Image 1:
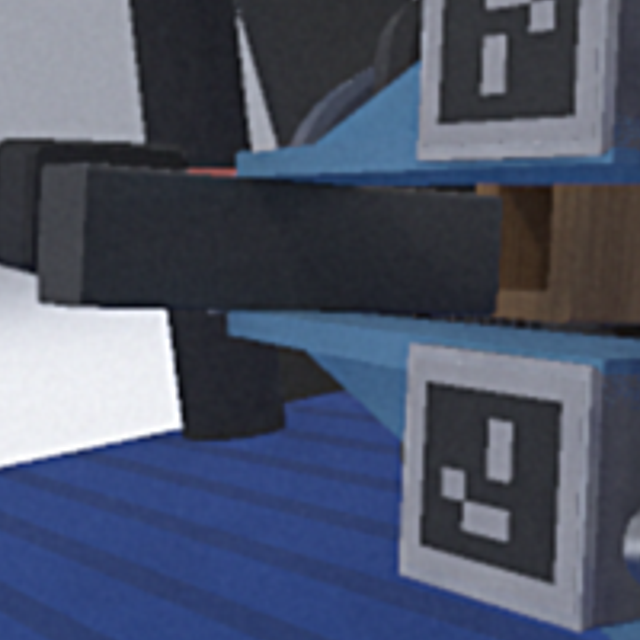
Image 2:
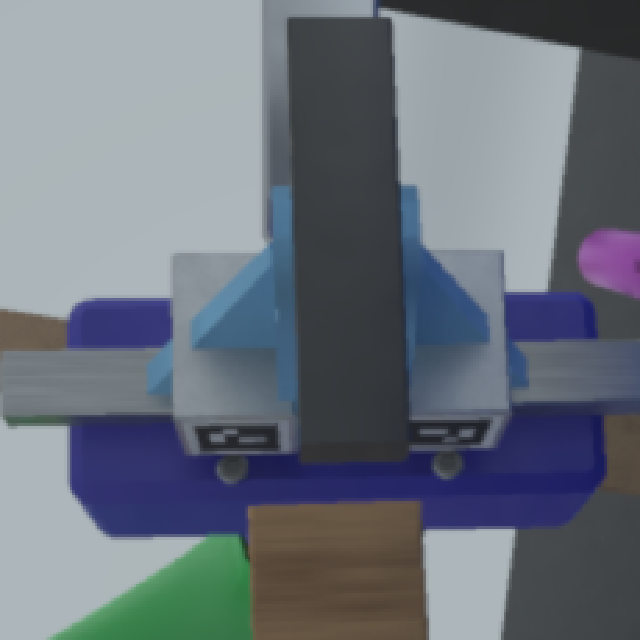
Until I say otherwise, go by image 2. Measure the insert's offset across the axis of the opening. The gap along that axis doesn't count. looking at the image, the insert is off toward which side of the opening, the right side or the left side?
the right side
